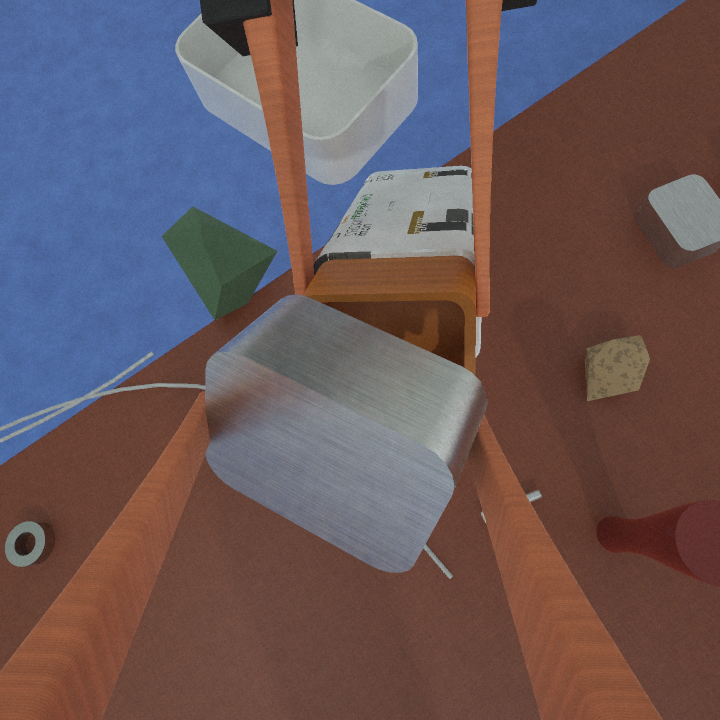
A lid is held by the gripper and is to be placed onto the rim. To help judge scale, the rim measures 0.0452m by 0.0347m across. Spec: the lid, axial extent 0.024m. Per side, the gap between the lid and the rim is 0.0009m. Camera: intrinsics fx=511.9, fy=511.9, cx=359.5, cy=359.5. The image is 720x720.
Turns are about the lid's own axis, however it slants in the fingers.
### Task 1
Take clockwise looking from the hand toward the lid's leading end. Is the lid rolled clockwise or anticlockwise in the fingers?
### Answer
clockwise

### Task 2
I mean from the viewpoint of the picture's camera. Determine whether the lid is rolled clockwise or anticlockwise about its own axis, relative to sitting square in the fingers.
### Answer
clockwise

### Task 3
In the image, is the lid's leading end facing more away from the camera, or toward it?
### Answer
away

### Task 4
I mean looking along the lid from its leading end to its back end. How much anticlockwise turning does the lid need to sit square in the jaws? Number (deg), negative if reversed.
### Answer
-9
